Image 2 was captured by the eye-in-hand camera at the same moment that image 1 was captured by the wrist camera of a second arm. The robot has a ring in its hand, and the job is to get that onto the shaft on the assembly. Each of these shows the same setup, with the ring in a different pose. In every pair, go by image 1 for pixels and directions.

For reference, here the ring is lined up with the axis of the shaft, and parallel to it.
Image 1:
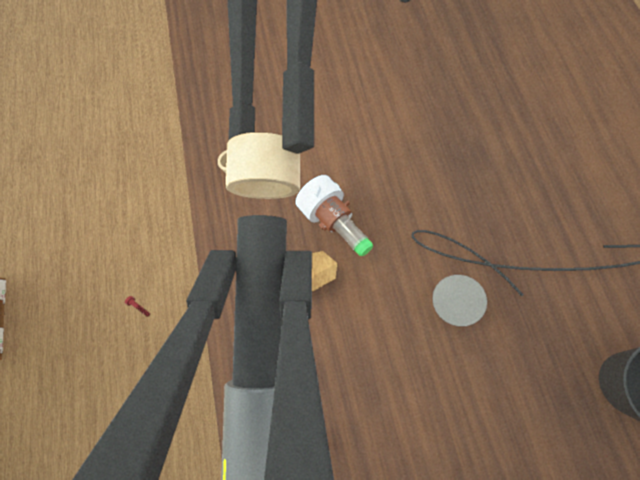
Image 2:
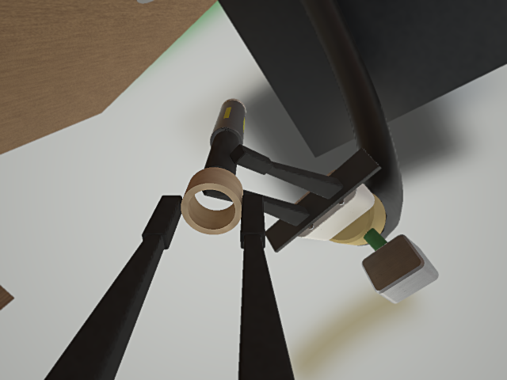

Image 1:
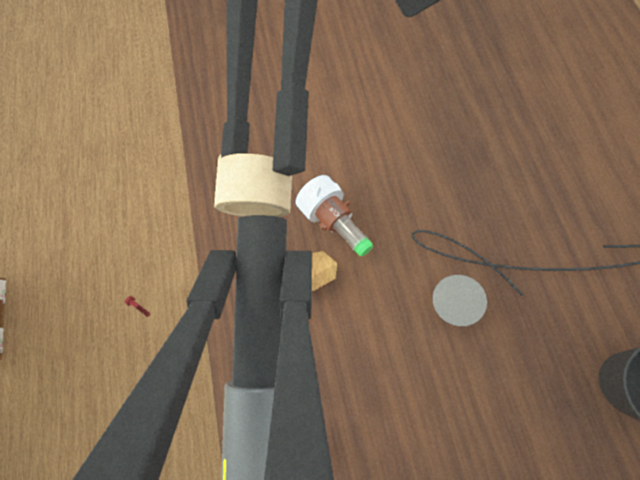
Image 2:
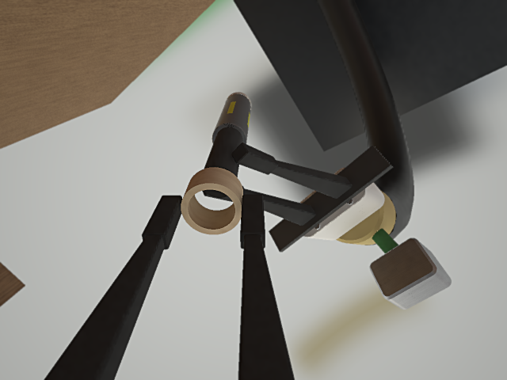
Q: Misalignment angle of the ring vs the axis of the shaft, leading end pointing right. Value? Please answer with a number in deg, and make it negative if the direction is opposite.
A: -2
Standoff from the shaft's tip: 3.2 mm

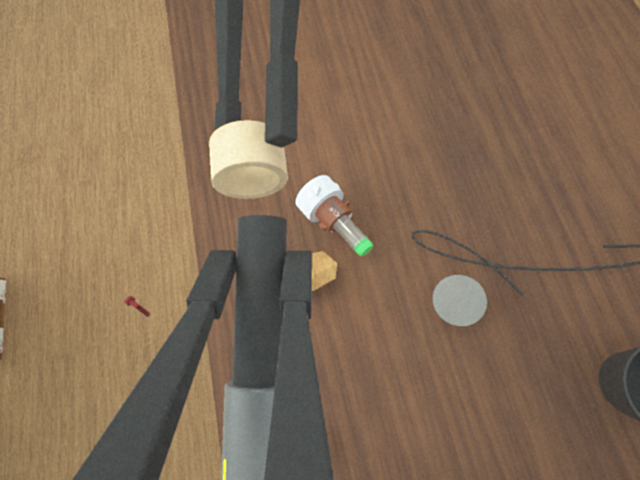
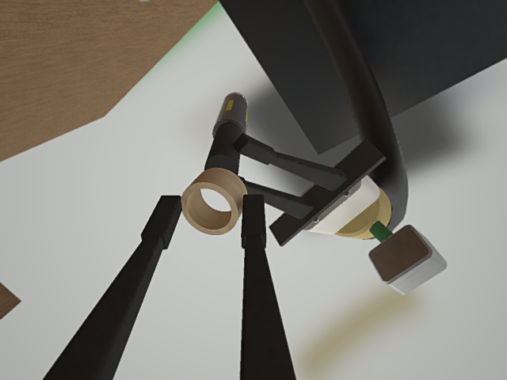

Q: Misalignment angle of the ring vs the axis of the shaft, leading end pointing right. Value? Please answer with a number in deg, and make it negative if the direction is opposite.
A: 6
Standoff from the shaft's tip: 12.8 mm

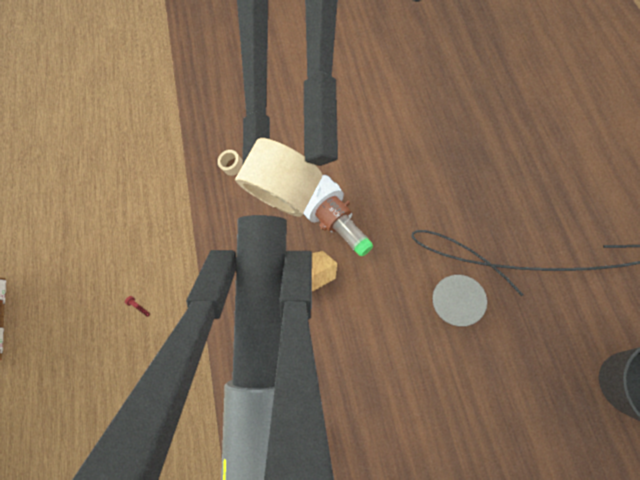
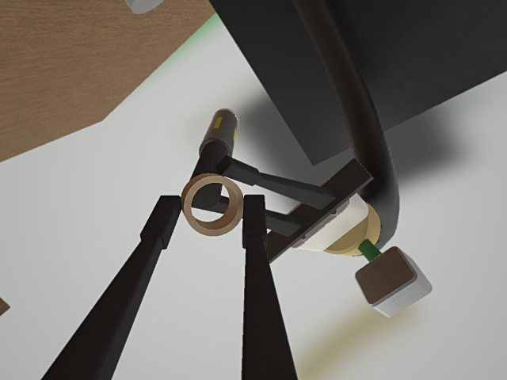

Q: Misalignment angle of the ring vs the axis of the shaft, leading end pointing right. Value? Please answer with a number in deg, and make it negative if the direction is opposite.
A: -27
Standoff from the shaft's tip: 7.2 mm
